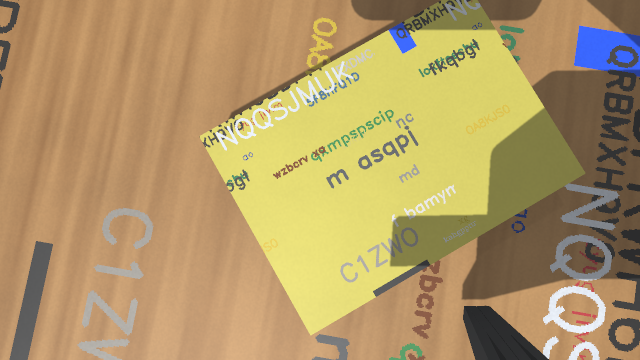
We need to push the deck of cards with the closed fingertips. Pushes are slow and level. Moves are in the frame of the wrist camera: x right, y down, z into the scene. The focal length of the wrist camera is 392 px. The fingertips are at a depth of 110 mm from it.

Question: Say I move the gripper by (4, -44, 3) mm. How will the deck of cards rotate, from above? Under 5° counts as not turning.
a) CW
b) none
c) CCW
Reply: c
